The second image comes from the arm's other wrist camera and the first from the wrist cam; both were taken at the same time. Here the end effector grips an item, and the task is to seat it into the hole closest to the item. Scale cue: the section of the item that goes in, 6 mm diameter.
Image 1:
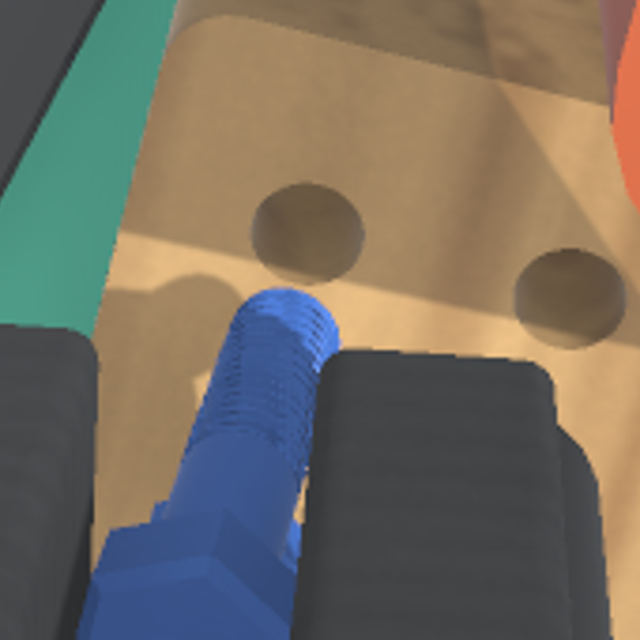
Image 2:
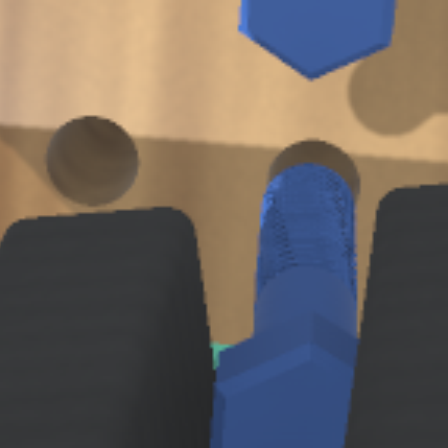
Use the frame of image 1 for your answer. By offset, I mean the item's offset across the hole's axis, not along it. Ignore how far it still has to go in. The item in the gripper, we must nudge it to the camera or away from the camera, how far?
To the camera, 1.7 mm.

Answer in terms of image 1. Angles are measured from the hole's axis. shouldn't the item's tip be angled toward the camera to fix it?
yes

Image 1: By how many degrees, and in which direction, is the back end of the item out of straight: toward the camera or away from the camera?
2°, toward the camera

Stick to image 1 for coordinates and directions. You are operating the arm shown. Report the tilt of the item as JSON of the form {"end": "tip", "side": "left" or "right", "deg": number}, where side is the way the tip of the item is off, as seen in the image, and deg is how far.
{"end": "tip", "side": "right", "deg": 5}

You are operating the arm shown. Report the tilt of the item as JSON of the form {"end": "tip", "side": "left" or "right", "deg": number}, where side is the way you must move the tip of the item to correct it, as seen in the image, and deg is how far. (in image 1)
{"end": "tip", "side": "left", "deg": 5}
